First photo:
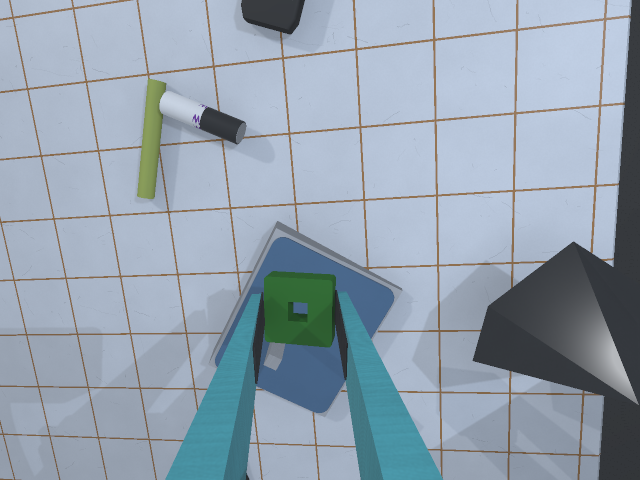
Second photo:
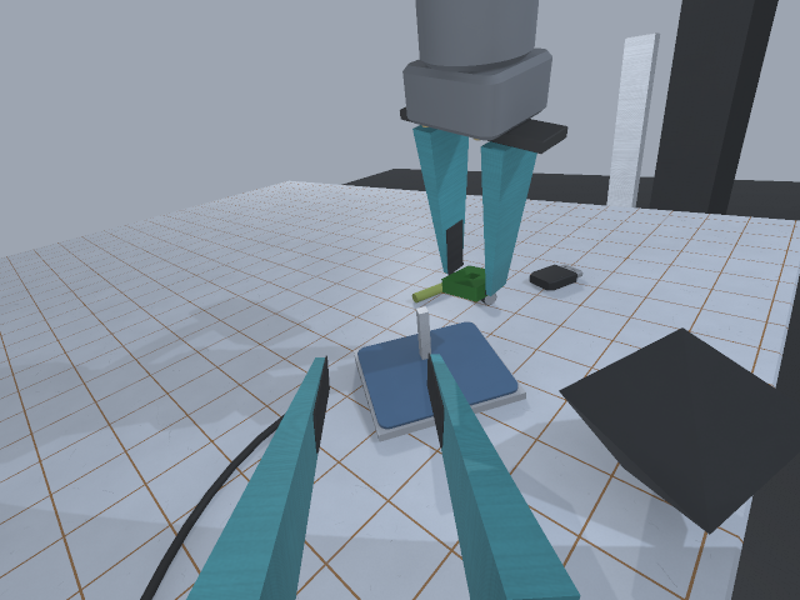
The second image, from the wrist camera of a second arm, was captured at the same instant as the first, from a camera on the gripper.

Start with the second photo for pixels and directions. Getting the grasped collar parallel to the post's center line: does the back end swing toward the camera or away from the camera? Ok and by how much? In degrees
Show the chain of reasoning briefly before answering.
If it were straight, the grasped collar would be seen about 57° from end-on
It's seen about 66° from end-on
Its back end leans 66 - 57 = 9° away from the camera, so its leading end points toward the camera
=> 9° toward
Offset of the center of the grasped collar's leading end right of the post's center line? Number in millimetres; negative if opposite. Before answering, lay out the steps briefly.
Leading end at [473, 289], post at [422, 310]
Gap along the axis ≈ 6.4 mm
Pushed straight on, it lands at [472, 296]
Its miss has a component of 50.7 px right
Scale that way ≈ 1.41 px/mm
Offset = 50.7 / 1.41 = 36.0 mm
=> 36.0
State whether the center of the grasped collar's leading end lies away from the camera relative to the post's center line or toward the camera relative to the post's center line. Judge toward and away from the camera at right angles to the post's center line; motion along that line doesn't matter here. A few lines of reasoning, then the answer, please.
The second photo: leading end at [473, 289], post at [422, 310]
The first photo: leading end at [302, 304], post at [272, 362]
Let g be the gap along the axis, d the offset away from the second photo's camera, and s the offset to the right in the second photo
s ≈ 35.8 mm
In the second photo it looks 12.5 mm out along the axis: 0.81 g + 0.59 d - 0.05 s = 12.5
In the first photo it looks -28.4 mm out along the axis: 0.55 g - 0.47 d - 0.69 s = -28.4
Solving: g = 6.4 mm, d = 15.4 mm
=> Away
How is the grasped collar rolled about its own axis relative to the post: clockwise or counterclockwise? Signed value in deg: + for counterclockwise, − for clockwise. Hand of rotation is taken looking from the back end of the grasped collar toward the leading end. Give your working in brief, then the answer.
Across its leading end, its midline runs from [456, 285] to [491, 294]
Matched to the post, that would run from [464, 282] to [482, 297]
So it's rolled about 27° counterclockwise
=> 27
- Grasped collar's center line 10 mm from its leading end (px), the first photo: [297, 311]
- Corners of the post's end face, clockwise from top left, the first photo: [269, 353], [281, 359], [275, 370], [263, 364]
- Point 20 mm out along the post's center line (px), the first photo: [266, 386]
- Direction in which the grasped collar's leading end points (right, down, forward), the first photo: [0.18, -0.17, 0.97]
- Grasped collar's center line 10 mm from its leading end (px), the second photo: [472, 276]
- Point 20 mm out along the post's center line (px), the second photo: [420, 286]
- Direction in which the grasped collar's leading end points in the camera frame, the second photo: [0.13, 0.90, 0.41]
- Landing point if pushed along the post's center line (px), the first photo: [303, 299]
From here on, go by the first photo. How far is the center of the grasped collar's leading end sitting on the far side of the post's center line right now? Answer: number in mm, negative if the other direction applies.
-38.0
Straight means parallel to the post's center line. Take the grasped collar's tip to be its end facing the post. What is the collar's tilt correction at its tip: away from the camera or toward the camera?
The tip needs 3° toward the camera.
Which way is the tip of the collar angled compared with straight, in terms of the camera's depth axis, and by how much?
Away from the camera, 3°
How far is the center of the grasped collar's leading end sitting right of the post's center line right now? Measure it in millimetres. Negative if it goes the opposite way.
8.7
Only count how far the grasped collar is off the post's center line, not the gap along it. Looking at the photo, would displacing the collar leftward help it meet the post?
Yes
